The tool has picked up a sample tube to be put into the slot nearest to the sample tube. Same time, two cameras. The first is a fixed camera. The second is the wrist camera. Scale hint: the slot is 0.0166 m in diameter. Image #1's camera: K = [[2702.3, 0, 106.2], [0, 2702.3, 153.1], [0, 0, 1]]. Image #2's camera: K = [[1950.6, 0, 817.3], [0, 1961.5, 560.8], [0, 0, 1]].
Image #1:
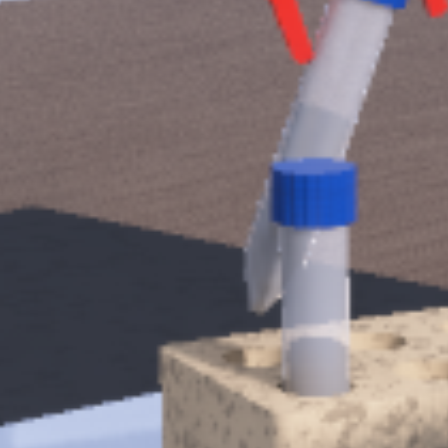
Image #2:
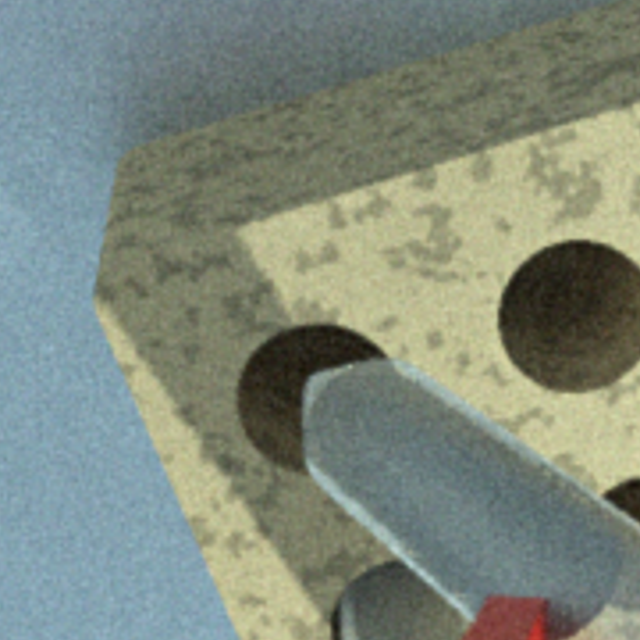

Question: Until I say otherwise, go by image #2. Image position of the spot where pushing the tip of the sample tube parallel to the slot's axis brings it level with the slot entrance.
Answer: [317, 359]
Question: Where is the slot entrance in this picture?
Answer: [320, 401]
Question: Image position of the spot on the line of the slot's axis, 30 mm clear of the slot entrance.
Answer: [336, 517]
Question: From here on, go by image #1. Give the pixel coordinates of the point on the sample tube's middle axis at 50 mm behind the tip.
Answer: [328, 100]
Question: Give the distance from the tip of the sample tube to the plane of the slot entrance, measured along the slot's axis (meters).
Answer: 0.0091 m
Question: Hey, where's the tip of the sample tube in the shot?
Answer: [255, 311]
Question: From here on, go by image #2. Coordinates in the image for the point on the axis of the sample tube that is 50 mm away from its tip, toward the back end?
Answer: [572, 588]
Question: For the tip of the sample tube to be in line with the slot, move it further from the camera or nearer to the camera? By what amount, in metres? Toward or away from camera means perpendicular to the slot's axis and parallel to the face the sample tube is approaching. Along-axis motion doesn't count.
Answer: further, 0.0045 m
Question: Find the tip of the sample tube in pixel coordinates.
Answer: [322, 389]
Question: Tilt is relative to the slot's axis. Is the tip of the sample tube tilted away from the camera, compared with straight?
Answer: No
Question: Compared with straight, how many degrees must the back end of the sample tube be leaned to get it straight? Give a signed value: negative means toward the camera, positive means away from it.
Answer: -2°
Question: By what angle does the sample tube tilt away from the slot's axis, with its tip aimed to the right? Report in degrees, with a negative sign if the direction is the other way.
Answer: -20
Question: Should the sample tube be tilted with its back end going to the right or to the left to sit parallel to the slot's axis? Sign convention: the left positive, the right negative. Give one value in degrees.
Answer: 20
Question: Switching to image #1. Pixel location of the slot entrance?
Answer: [259, 356]
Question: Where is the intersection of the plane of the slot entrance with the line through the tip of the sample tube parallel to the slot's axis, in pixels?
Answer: [256, 351]
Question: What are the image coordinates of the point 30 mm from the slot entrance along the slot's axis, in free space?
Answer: [257, 224]
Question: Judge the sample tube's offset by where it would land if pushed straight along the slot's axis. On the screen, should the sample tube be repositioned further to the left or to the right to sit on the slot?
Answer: It should be repositioned further to the right.
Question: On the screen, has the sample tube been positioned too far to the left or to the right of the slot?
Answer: It has been positioned too far to the left.
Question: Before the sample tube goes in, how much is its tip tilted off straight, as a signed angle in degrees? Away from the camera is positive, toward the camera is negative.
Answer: -3°
